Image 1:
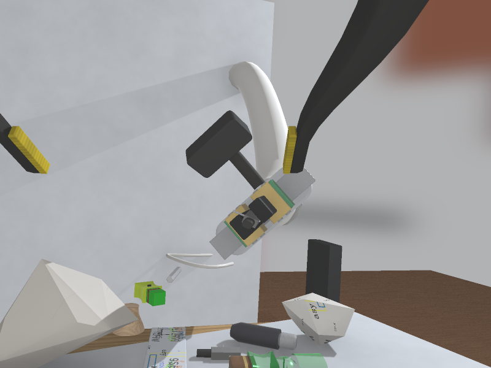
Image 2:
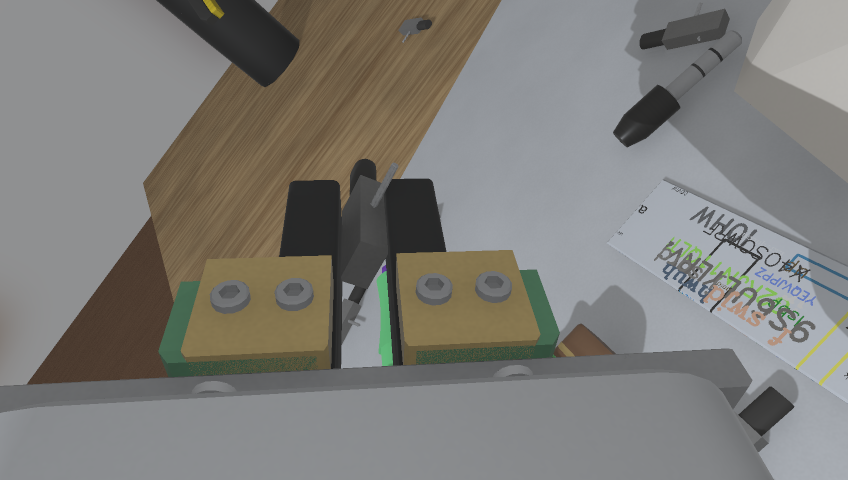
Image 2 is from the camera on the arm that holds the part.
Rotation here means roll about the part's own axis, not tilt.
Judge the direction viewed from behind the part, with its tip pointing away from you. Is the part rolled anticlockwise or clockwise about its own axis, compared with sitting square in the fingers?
Clockwise
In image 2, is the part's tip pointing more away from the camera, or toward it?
Away
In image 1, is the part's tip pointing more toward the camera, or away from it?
Toward
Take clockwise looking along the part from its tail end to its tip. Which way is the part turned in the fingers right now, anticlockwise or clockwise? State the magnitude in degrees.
Clockwise, 25 degrees
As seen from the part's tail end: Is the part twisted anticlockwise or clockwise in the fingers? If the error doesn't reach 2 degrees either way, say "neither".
Clockwise
